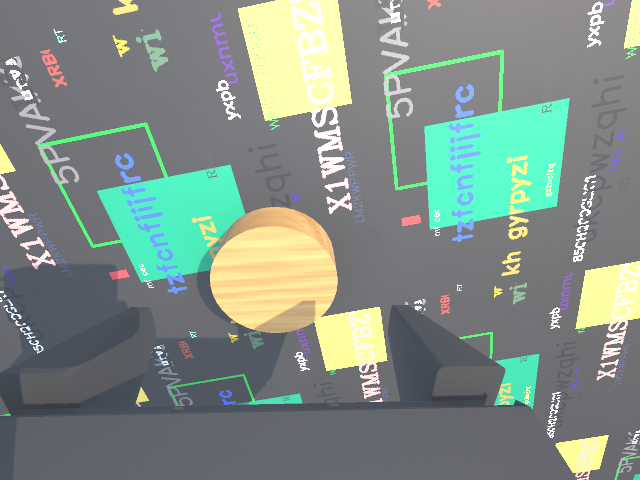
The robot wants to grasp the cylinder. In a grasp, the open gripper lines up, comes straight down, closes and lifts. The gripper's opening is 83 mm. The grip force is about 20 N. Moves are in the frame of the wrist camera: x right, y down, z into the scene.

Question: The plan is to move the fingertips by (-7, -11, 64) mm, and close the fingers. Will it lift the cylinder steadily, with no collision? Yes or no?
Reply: Yes

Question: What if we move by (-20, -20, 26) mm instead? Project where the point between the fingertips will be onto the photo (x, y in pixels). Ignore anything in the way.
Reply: (233, 261)

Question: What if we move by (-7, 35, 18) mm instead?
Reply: (261, 397)

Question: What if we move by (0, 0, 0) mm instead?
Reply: (272, 320)

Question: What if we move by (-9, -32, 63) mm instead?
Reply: (271, 234)
